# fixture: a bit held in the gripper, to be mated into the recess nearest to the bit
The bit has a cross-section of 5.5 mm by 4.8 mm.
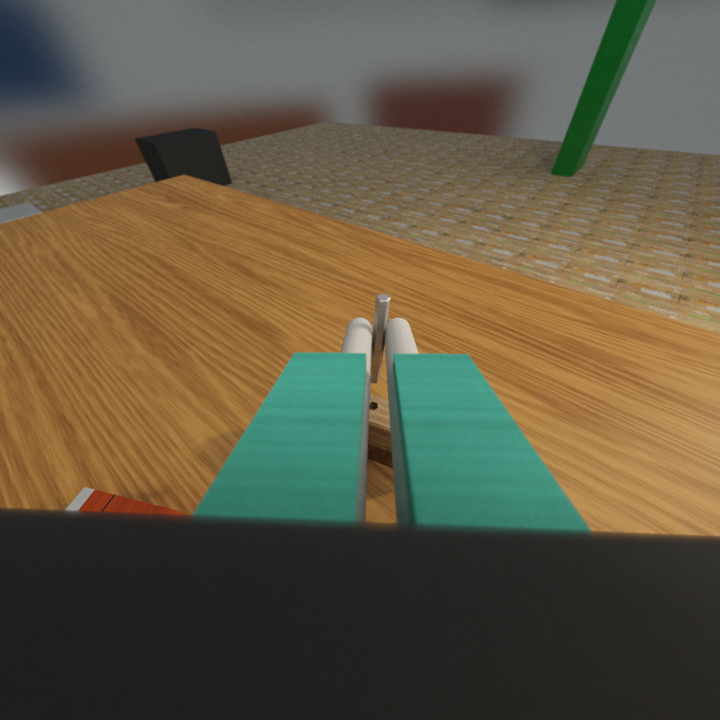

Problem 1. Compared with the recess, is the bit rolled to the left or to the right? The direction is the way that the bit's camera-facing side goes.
right

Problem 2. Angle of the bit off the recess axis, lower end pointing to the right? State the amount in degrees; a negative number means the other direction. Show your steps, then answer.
Lower end at (374, 380)
30 mm back along its center line: (379, 332)
If it were straight, that would be at (373, 333)
The difference has a component of 5.8 px to the right
At about 2.43 px/mm, that's 5.8 / 2.43 = 2.4 mm
Its tail end leans asin(2.4 / 30) = 5° that way, so its lower end points to the left
Answer: -5

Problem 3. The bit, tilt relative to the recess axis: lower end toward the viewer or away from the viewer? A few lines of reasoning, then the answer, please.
If it were straight, the bit would be seen about 39° from end-on
It's seen about 41° from end-on
Its tail end leans 41 - 39 = 2° away from the viewer, so its lower end points toward the viewer
Answer: toward

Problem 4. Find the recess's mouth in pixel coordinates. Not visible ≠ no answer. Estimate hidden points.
(372, 405)

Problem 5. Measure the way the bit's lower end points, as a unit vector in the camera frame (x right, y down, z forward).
[-0.04, 0.71, 0.71]

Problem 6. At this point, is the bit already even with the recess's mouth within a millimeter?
no

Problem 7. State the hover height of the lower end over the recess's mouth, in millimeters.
22.0

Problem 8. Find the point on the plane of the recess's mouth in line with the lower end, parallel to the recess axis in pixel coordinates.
(374, 406)
